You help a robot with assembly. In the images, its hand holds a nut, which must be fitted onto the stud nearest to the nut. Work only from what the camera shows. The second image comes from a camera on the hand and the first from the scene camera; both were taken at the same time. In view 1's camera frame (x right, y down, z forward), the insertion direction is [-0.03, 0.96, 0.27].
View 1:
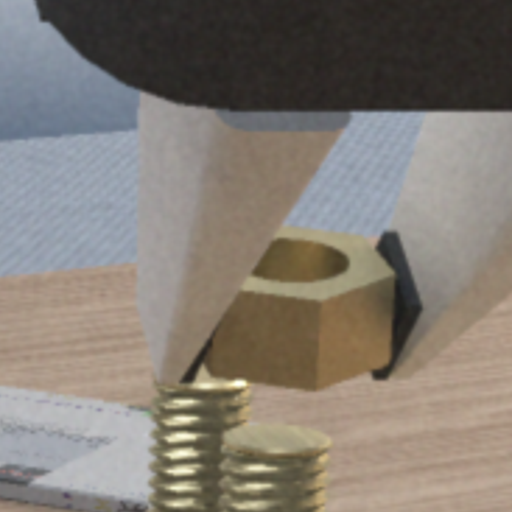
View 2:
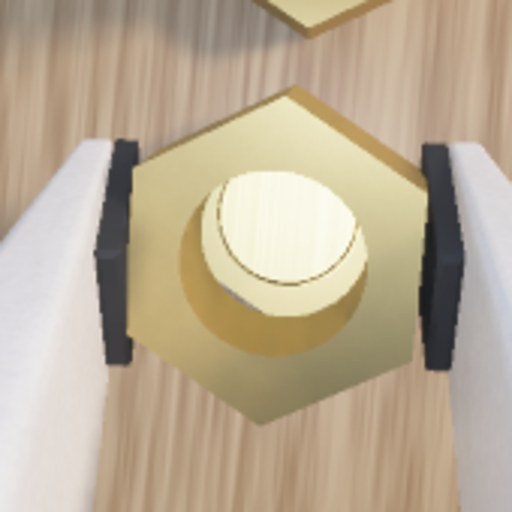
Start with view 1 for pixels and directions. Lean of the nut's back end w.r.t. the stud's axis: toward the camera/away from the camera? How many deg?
10.1 degrees toward
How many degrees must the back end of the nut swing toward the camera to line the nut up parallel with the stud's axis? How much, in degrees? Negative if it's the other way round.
-10.1
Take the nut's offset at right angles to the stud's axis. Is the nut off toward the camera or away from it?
toward
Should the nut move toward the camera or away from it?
away
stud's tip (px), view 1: [276, 436]
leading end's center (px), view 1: [285, 351]
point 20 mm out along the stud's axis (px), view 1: [282, 297]
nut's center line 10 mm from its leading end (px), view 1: [288, 284]
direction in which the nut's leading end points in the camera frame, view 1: [-0.02, 0.90, 0.44]
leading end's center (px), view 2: [285, 234]
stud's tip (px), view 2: [288, 214]
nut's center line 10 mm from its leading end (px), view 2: [276, 255]
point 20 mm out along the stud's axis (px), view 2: [283, 217]
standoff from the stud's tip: 12.7 mm
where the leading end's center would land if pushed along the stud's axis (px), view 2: [287, 230]
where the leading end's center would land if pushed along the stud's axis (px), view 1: [281, 439]
